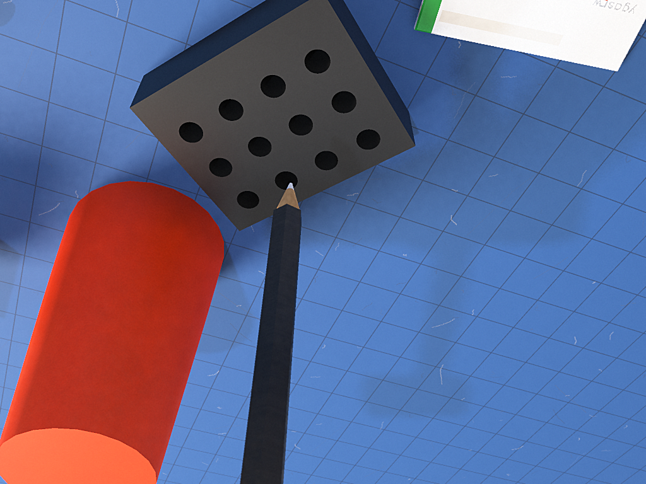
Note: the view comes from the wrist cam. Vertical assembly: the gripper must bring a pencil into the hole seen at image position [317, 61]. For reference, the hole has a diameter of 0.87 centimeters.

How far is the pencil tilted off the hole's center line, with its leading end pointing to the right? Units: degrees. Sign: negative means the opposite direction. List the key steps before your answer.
Leading end at (290, 184)
50 mm back along its center line: (277, 327)
If it were straight, that would be at (281, 327)
The difference has a component of 4.9 px to the left
At about 4.87 px/mm, that's 4.9 / 4.87 = 1.0 mm
Its tail end leans asin(1.0 / 50) = 1° that way, so its leading end points to the right
=> 1
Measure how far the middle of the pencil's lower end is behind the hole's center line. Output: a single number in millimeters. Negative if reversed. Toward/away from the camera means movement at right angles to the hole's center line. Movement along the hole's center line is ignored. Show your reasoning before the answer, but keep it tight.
Leading end at (290, 184), hole at (317, 61)
Gap along the axis ≈ 63.9 mm
Pushed straight in, it lands at (297, 71)
Its miss has a component of 11.1 px away from the viewer
Scale that way ≈ 2.78 px/mm
Offset = 11.1 / 2.78 = 4.0 mm
=> 4.0
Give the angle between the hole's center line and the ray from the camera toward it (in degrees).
26°
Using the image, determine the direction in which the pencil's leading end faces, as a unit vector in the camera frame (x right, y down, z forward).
[0.02, -0.65, 0.76]
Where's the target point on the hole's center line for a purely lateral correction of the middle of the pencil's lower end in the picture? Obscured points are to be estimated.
(315, 172)
